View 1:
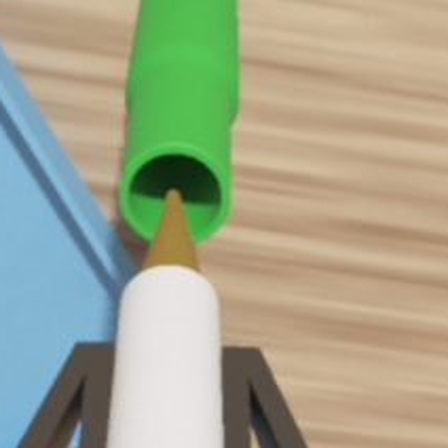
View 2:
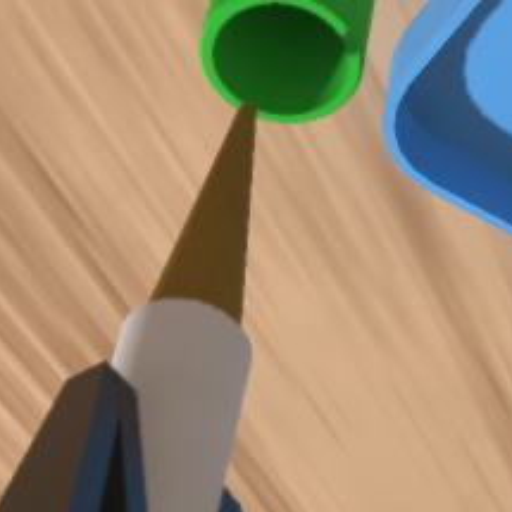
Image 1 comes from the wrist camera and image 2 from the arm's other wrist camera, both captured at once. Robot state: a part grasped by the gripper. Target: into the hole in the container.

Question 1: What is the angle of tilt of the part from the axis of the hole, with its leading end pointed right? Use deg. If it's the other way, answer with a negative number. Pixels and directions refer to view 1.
-1
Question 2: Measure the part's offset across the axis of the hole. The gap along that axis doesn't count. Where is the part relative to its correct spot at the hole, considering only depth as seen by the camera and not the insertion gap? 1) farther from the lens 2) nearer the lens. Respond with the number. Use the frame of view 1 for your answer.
2
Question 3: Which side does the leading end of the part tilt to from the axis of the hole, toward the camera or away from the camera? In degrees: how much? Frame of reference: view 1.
1° away
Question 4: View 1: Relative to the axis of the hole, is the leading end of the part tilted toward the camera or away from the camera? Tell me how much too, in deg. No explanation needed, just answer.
1° away
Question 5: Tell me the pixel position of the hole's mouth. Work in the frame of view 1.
(175, 197)
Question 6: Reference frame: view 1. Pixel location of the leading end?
(173, 196)
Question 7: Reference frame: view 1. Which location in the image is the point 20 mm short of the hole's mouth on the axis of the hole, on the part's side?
(170, 256)
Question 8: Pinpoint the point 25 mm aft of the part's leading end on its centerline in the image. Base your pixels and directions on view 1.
(170, 272)
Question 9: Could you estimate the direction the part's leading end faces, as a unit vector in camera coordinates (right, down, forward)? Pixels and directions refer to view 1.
[0.00, -0.61, 0.79]
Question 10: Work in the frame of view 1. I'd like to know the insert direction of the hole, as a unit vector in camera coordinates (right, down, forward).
[0.02, -0.62, 0.78]
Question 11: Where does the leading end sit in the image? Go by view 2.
(247, 110)
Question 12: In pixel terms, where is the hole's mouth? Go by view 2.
(280, 61)
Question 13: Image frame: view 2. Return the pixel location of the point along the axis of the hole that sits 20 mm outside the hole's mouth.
(254, 184)
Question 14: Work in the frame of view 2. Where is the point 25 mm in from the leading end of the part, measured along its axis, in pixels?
(206, 270)
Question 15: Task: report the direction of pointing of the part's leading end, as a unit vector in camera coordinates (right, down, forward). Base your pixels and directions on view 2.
[0.19, -0.82, 0.53]
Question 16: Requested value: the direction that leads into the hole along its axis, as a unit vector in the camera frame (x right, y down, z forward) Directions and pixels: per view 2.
[0.17, -0.83, 0.53]
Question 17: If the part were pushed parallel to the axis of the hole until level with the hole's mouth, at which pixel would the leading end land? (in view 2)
(256, 72)
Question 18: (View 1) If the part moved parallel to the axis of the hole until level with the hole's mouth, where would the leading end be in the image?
(174, 178)
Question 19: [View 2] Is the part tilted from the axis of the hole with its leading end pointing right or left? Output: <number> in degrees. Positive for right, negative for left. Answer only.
1
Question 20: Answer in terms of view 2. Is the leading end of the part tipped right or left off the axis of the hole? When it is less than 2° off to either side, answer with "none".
none
